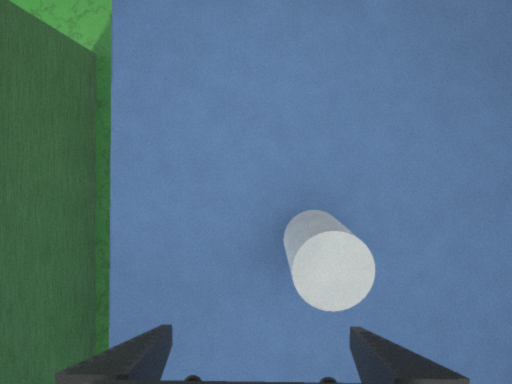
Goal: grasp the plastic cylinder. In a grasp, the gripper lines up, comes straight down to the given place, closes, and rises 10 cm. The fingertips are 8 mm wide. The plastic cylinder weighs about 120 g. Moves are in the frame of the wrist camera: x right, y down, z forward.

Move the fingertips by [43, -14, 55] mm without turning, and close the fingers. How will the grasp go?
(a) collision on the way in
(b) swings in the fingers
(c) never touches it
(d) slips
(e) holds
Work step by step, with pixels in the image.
Open fingertips: [273, 268] and [400, 270]
Their height above the table: 82 mm
Way in: clear.
Between the pads: nothing. They close 5 mm short of it.
Answer: c

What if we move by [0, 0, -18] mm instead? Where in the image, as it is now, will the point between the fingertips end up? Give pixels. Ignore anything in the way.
[261, 357]

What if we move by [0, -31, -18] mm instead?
[261, 267]

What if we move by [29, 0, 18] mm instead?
[325, 319]

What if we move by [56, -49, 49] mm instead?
[362, 208]
